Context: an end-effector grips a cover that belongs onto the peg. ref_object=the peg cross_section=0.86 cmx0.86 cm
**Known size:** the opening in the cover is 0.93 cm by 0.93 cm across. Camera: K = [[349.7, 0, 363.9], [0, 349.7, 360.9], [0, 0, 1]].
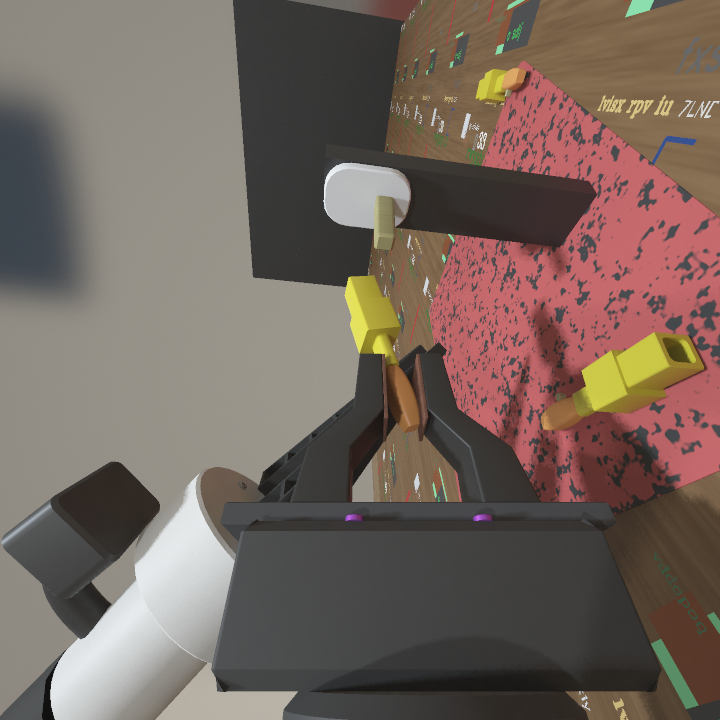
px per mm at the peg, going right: 2.3
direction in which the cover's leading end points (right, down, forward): [-0.28, -0.83, 0.49]

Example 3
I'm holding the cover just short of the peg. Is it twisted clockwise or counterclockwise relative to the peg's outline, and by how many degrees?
Clockwise, 4 degrees.

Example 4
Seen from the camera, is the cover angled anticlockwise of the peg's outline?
No
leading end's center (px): (359, 285)
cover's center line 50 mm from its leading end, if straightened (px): (356, 373)
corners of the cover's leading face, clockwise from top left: (348, 276), (375, 274), (369, 294), (344, 296)
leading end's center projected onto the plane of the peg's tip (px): (359, 282)

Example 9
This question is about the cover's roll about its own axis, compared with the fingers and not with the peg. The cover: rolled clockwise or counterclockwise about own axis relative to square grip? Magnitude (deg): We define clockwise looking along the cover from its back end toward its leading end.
clockwise, 12 deg

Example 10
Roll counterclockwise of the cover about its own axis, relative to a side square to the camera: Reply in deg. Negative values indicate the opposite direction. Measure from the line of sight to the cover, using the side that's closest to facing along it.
-25

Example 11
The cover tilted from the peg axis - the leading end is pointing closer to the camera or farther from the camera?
closer
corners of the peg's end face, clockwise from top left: (378, 236), (393, 238), (390, 250), (376, 248)

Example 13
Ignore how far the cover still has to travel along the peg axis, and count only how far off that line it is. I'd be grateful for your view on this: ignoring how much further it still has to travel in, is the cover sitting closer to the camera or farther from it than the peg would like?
farther

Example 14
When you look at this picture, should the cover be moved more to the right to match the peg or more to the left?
right
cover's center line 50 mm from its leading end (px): (391, 372)
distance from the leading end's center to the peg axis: 26 mm
